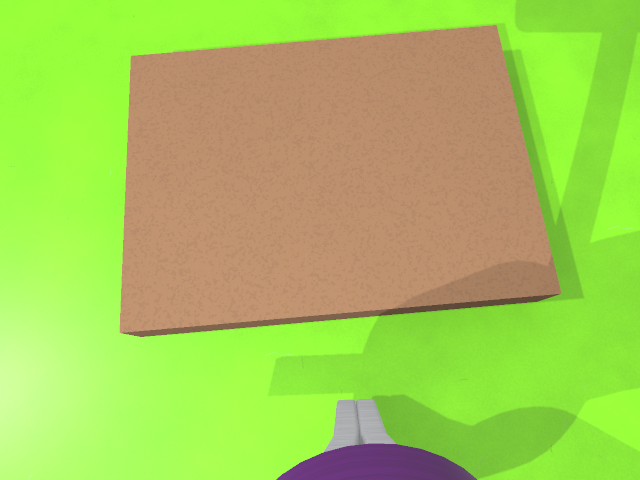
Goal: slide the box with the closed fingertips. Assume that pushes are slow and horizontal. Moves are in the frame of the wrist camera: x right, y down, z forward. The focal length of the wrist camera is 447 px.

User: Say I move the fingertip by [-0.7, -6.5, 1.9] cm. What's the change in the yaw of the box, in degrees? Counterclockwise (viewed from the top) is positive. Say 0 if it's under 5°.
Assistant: 0

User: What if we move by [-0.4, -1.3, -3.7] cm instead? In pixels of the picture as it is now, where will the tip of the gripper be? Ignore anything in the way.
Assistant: [352, 427]
